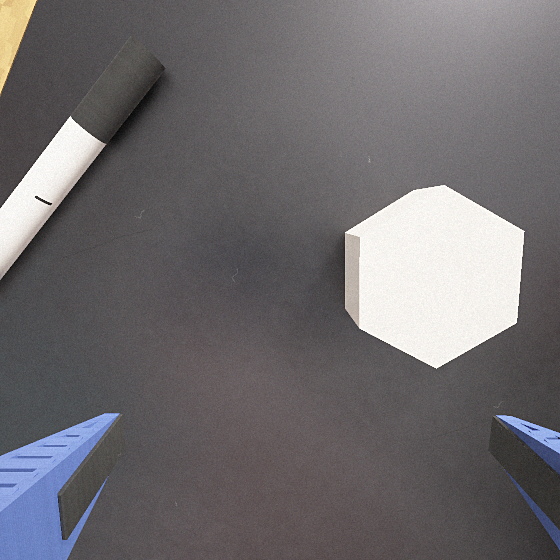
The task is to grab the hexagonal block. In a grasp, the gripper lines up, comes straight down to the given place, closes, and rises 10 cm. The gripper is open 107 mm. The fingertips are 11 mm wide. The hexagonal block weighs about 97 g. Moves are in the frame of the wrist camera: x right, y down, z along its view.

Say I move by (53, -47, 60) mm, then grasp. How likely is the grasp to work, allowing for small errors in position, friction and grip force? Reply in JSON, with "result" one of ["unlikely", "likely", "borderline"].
{"result": "likely"}

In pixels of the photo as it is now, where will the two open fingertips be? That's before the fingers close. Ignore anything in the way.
(297, 273) and (533, 276)

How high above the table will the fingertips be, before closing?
8 mm

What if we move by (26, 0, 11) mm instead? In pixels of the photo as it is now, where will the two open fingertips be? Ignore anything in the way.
(219, 417) and (550, 419)

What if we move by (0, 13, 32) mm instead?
(159, 431) and (442, 432)

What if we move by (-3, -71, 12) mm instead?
(130, 197) and (459, 201)

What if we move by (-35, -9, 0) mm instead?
(5, 401) and (371, 404)

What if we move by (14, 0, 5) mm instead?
(176, 424) and (525, 426)

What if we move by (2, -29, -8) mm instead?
(120, 335) and (514, 338)

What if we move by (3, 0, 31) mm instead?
(167, 397) and (452, 399)
